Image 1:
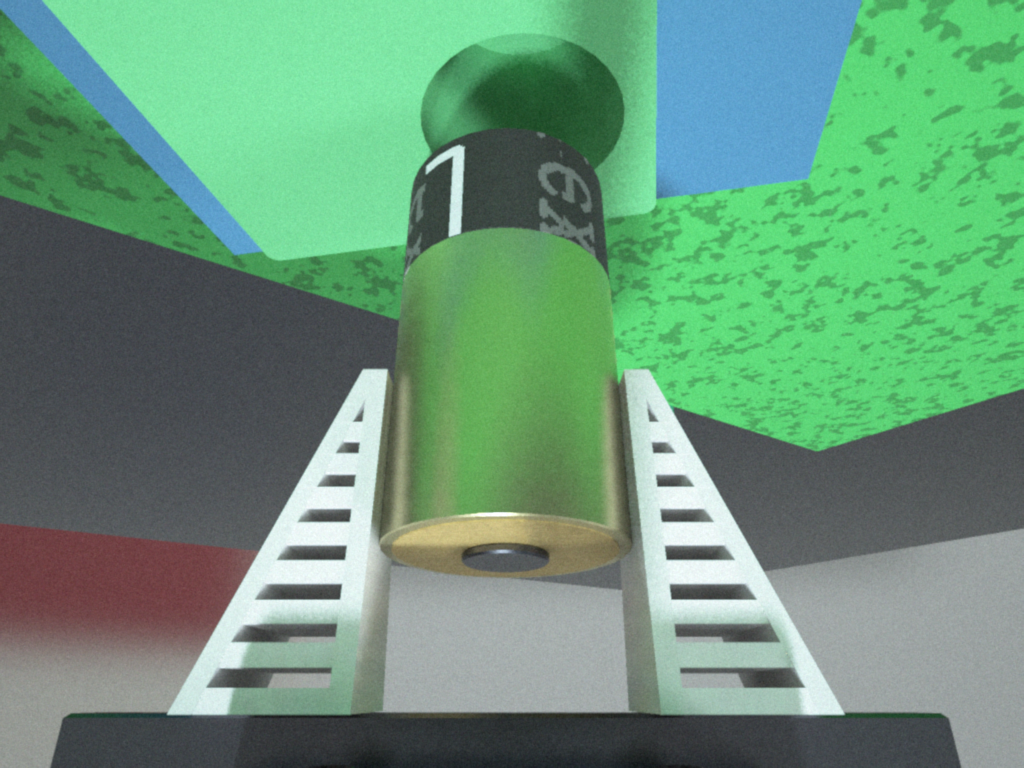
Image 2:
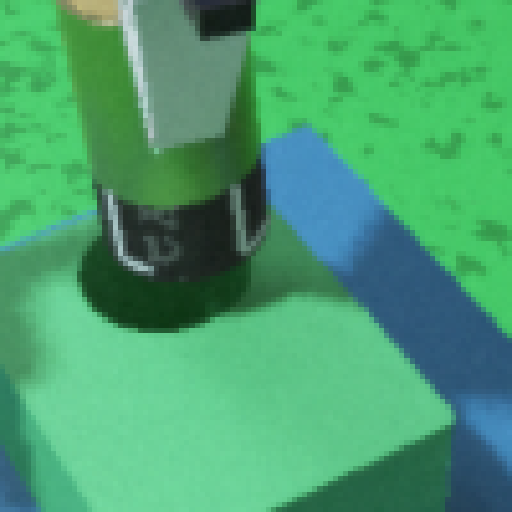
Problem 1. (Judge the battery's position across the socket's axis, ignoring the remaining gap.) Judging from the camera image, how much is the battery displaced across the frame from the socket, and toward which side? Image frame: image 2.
5 mm toward the right
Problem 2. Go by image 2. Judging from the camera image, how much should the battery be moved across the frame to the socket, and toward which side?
5 mm toward the left
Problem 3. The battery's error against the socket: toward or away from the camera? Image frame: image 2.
Toward
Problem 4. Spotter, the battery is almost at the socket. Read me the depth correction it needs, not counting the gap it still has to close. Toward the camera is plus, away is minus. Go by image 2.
-2 mm
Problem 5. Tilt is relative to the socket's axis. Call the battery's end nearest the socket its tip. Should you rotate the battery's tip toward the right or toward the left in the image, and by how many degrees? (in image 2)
Toward the left, 3°
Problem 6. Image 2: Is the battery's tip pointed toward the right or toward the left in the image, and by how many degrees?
Toward the right, 3°
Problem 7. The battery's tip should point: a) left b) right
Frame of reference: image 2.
a
